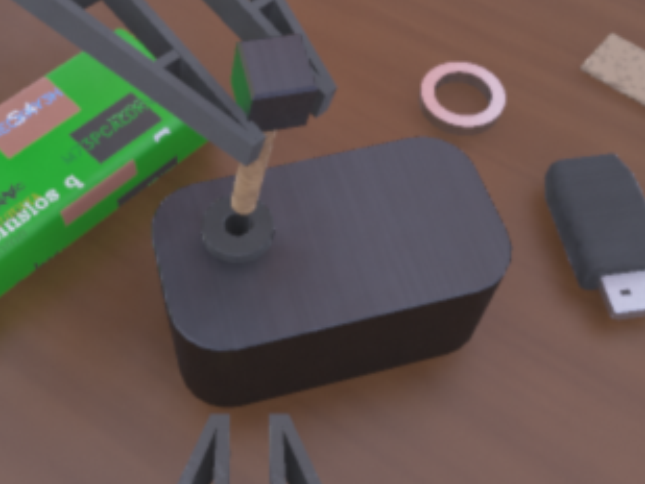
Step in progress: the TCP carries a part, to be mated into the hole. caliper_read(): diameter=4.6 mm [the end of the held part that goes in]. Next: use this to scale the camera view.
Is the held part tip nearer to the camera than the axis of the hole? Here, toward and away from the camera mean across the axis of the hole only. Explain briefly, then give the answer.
Tip at (243, 202), hole at (237, 223)
Gap along the axis ≈ 5.6 mm
Pushed straight in, it lands at (243, 218)
Its miss has a component of 4.8 px further from the camera
Scale that way ≈ 4.46 px/mm
Offset = 4.8 / 4.46 = 1.1 mm
So: No

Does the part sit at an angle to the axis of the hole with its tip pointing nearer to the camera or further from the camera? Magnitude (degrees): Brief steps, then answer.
Tip at (243, 202)
30 mm back along its center line: (263, 123)
If it were straight, that would be at (242, 96)
The difference has a component of 24.8 px nearer to the camera
At about 5.06 px/mm, that's 24.8 / 5.06 = 4.9 mm
Its rear end leans asin(4.9 / 30) = 9° that way, so its tip points further from the camera
So: Further, 9°

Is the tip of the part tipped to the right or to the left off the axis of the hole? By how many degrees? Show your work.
Tip at (243, 202)
30 mm back along its center line: (263, 123)
If it were straight, that would be at (242, 96)
The difference has a component of 20.1 px to the right
At about 6.5 px/mm, that's 20.1 / 6.5 = 3.1 mm
Its rear end leans asin(3.1 / 30) = 6° that way, so its tip points to the left
So: Left, 6°
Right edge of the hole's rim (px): (251, 223)
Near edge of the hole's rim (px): (237, 235)
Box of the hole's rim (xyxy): [224, 212, 251, 235]
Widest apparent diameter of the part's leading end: 25 px
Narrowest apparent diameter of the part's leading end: 22 px
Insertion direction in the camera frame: [0.00, 0.53, 0.85]
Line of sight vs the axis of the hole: 32°
